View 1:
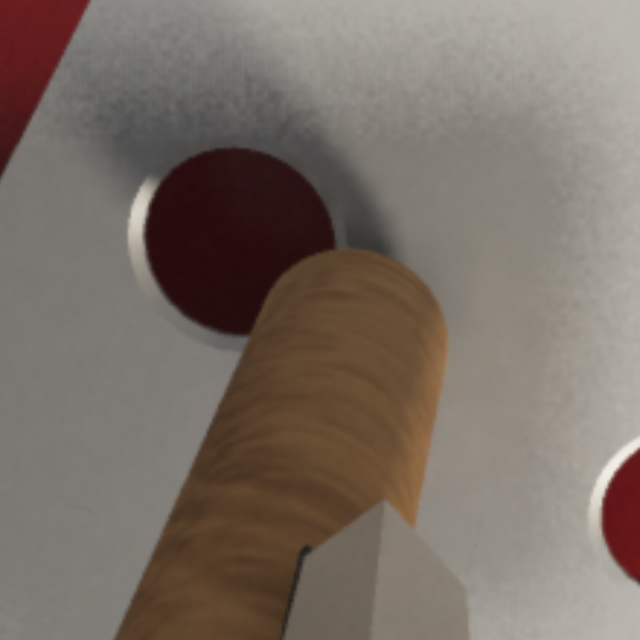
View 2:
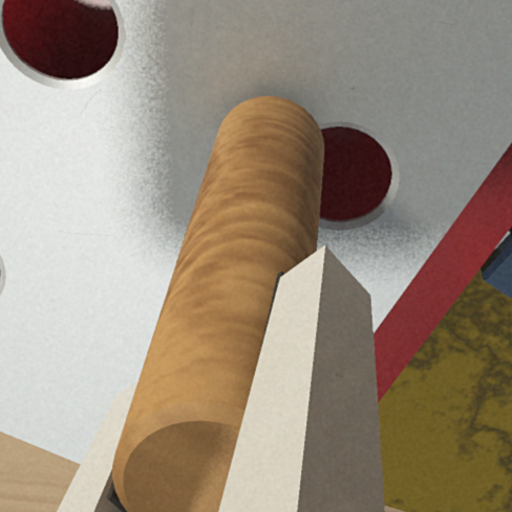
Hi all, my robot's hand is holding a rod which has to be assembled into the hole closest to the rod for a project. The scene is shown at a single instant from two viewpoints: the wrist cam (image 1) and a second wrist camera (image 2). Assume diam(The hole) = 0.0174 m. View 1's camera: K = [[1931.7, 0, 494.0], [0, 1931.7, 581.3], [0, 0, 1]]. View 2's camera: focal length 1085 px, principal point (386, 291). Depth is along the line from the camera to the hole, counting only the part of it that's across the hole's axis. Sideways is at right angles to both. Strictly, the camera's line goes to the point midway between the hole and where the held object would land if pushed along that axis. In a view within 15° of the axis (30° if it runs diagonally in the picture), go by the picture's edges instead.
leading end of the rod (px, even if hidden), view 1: (355, 335)
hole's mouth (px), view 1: (237, 247)
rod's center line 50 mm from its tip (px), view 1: (269, 607)
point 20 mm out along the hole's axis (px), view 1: (193, 315)
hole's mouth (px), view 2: (339, 177)
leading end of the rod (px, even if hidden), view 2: (271, 144)
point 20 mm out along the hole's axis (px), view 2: (338, 235)
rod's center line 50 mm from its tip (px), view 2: (241, 298)
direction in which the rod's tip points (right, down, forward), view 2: [-0.02, -0.48, 0.88]
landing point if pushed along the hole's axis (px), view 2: (272, 138)
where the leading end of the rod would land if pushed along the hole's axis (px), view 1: (358, 326)
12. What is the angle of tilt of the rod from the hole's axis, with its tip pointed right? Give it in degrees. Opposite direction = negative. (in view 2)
1
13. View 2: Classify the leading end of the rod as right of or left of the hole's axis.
left
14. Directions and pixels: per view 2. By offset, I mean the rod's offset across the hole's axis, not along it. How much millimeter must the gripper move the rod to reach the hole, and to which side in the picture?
11.4 mm to the right
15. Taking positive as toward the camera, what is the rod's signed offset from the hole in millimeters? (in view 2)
+5.9 mm
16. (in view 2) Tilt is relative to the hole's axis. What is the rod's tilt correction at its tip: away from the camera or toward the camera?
The tip needs 3° toward the camera.
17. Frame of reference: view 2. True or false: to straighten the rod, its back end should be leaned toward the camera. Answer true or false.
false
